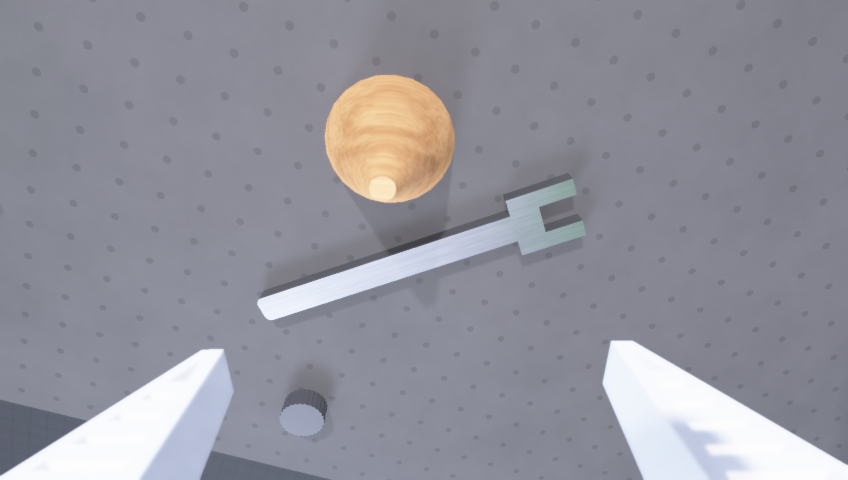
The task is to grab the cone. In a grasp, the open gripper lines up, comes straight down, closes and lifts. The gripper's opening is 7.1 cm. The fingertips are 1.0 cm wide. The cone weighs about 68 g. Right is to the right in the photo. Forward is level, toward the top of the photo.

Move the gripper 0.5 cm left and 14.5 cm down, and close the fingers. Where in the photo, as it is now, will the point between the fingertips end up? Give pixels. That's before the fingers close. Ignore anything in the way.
(403, 152)

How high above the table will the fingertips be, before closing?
4.5 cm

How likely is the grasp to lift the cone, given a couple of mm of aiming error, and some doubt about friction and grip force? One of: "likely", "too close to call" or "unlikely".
too close to call

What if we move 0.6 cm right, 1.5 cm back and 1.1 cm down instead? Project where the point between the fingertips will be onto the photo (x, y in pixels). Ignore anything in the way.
(446, 386)

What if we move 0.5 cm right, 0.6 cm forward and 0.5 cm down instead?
(447, 322)

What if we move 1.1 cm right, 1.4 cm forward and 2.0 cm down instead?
(470, 251)

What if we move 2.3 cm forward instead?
(418, 260)

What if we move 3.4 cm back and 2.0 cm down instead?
(418, 418)

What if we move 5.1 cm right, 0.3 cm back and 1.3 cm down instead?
(653, 335)

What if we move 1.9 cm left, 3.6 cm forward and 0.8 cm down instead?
(303, 168)

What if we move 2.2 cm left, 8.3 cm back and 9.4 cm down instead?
(366, 370)
